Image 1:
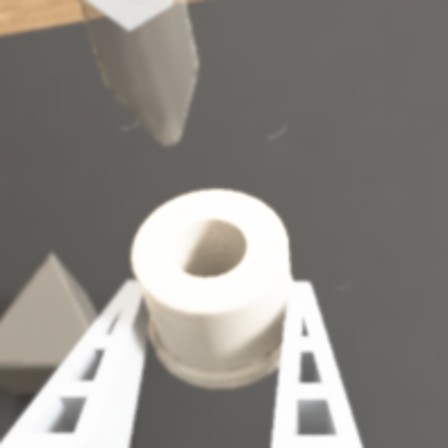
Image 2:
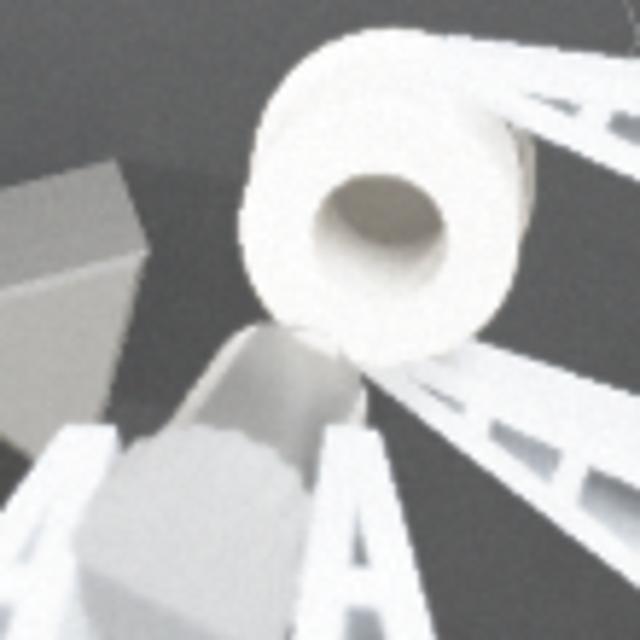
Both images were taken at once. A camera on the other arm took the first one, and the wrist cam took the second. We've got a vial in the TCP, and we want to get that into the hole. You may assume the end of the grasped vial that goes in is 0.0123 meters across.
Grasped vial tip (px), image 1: (169, 138)
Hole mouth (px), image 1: (209, 247)
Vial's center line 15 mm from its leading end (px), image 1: (144, 45)
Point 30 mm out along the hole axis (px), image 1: (177, 108)
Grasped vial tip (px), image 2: (317, 344)
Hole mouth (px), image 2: (379, 238)
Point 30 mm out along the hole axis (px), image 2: (349, 358)
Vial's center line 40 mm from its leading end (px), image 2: (185, 571)
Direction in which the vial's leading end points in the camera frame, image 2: [0.08, -0.42, 0.90]
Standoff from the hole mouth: 22.1 mm
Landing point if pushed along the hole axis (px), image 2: (343, 258)
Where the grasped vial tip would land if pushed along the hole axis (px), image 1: (193, 235)
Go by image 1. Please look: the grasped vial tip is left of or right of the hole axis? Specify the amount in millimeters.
Left, 2.1 mm
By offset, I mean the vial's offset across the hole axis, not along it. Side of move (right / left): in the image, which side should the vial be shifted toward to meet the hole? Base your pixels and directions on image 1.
Right
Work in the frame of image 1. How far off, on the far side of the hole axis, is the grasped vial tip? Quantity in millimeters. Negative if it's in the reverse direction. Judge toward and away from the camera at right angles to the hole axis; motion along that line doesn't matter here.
3.3
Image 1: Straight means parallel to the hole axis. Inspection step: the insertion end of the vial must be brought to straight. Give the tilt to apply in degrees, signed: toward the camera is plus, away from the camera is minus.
-5.9°
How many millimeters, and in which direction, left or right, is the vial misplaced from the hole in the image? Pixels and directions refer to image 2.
2.7 mm, left
